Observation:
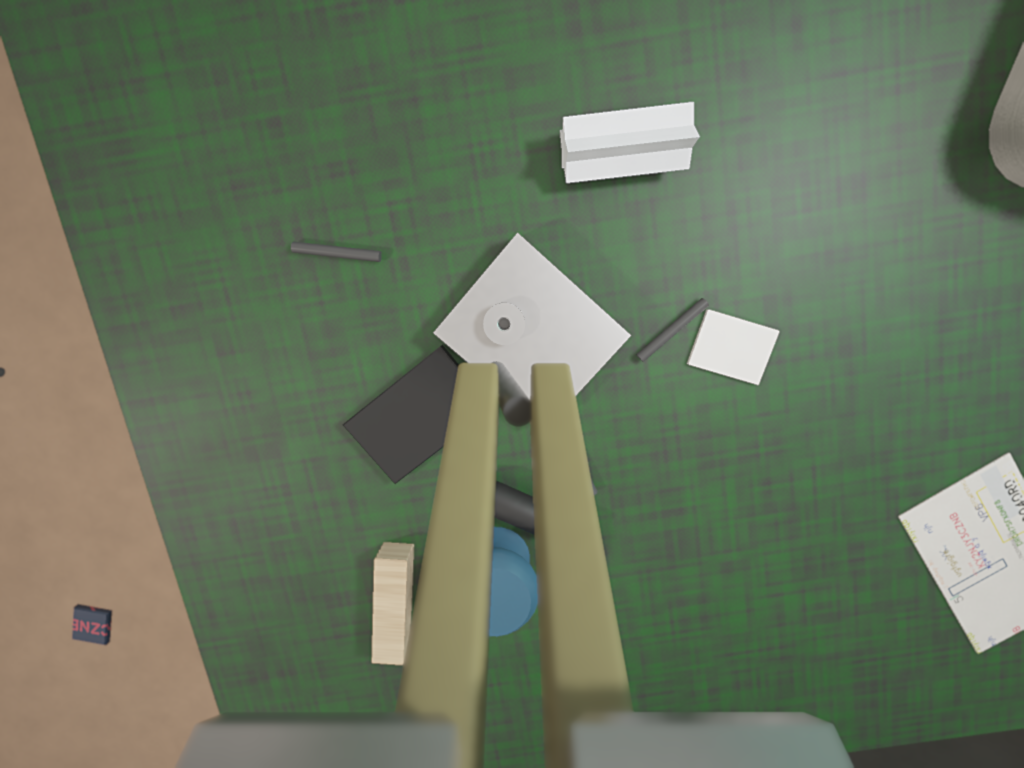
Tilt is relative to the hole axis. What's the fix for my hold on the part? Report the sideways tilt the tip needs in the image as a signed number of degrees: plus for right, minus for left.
8°
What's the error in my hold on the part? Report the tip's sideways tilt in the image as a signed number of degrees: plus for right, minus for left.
-8°
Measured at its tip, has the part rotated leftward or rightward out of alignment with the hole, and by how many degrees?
Leftward, 8°
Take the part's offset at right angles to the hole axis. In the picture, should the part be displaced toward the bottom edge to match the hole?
No
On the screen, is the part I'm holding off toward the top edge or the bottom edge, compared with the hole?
bottom
